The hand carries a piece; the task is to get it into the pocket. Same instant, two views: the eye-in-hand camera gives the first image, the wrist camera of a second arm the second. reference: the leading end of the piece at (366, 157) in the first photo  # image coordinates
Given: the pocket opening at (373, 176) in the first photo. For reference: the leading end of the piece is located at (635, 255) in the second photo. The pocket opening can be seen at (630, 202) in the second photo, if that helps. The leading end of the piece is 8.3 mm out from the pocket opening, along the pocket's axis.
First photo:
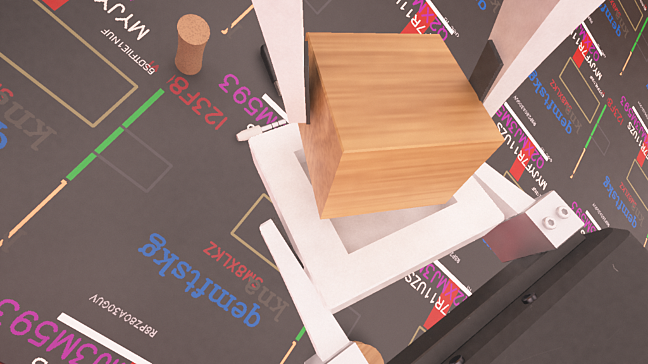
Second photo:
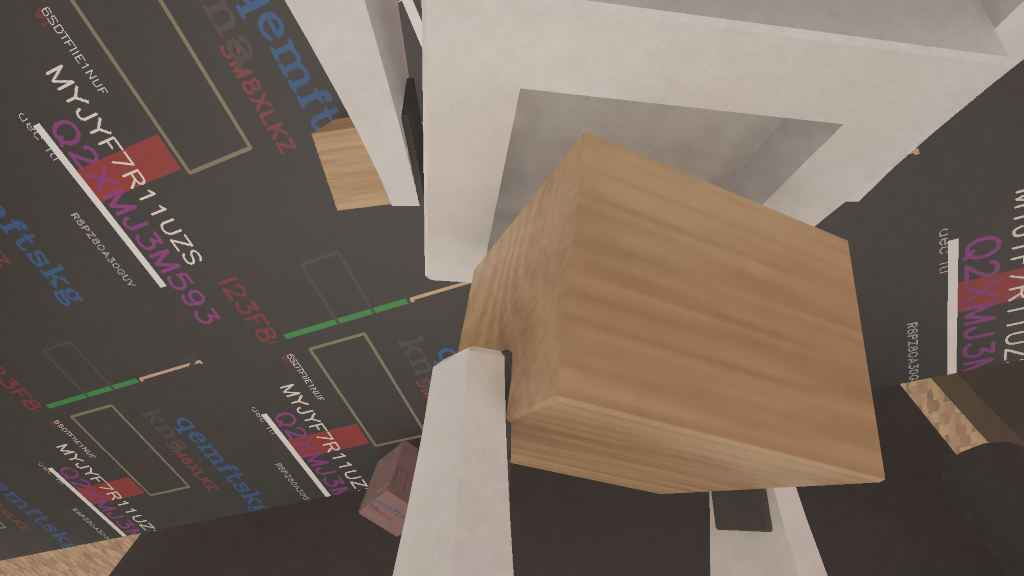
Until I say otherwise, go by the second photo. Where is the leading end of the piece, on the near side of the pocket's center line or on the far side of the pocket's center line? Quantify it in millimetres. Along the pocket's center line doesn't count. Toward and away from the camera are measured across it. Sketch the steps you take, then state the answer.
The second photo: leading end at (635, 255), pocket at (630, 202)
The first photo: leading end at (366, 157), pocket at (373, 176)
Let g be the gap along the axis, d the offset away from the second photo's camera, and s the offset to the right in the second photo
s ≈ -0.1 mm
In the second photo it looks 9.5 mm out along the axis: 0.84 g + 0.55 d = 9.5
In the first photo it looks -4.4 mm across the axis (right is positive): -0.93 d - 0.38 s = -4.4
Solving: g = 8.2 mm, d = 4.8 mm
Final answer: 4.8 mm to the far side
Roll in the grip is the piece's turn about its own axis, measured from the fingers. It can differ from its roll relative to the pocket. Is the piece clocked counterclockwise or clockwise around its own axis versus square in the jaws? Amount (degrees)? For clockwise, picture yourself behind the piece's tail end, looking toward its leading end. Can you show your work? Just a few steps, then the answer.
Across its leading end, its midline runs from (517, 213) to (737, 291)
Square in the fingers, that would run from (530, 201) to (720, 298)
So it's rolled about 11° counterclockwise
Final answer: 11 degrees counterclockwise
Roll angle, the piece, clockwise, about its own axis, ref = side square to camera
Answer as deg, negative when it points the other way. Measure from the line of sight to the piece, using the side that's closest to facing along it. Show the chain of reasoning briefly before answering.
Across its leading end, its midline runs from (517, 213) to (737, 291)
Square to the camera, that would run from (510, 251) to (774, 259)
So it's rolled about 32° clockwise
Final answer: 32
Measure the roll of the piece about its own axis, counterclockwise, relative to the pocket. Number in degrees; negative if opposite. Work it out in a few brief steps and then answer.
Across its leading end, its midline runs from (517, 213) to (737, 291)
Matched to the pocket, that would run from (509, 230) to (757, 279)
So it's rolled about 14° clockwise
Final answer: -14
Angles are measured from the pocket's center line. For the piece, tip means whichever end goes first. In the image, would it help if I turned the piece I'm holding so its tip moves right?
No
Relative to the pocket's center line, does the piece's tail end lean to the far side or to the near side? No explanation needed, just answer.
near side
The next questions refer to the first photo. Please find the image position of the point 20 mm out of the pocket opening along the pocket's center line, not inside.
(382, 146)
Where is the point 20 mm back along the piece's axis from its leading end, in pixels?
(382, 121)
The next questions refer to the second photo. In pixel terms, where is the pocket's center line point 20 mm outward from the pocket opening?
(641, 304)
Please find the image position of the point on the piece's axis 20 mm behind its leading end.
(630, 359)
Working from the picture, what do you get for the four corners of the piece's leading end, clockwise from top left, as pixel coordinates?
(585, 128), (847, 238), (663, 327), (474, 267)
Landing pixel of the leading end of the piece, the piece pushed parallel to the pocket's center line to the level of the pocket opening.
(631, 216)
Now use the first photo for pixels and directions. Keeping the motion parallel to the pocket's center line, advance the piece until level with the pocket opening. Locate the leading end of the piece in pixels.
(363, 168)
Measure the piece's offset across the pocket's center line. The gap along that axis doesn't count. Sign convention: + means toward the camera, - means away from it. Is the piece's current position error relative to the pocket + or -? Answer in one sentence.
The error is -.
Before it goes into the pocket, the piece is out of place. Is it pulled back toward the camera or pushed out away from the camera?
Pushed out
